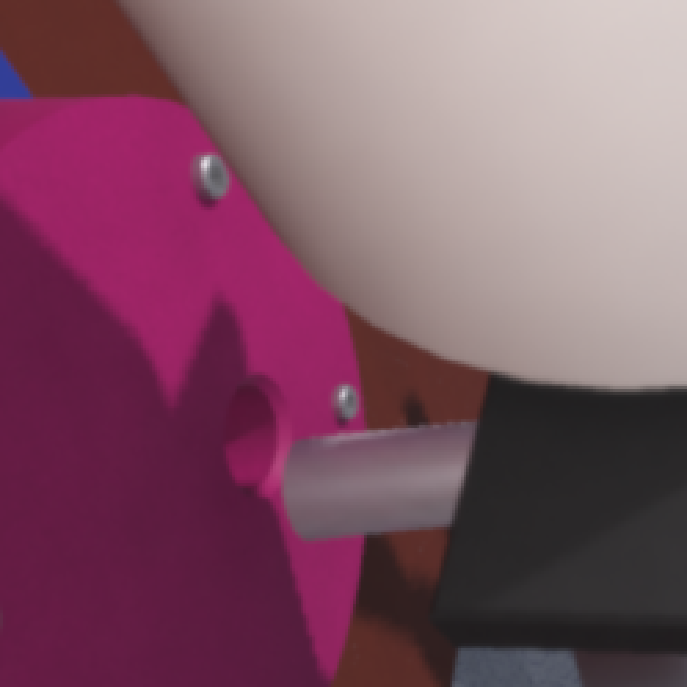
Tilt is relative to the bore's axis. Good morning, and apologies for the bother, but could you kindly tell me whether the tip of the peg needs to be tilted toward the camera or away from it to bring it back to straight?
Away

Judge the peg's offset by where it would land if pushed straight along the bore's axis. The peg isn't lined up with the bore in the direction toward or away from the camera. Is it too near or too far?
Too near

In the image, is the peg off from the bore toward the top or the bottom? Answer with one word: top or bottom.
bottom

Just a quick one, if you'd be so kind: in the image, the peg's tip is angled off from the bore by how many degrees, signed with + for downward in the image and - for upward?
+4°

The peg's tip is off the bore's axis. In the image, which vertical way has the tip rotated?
Down
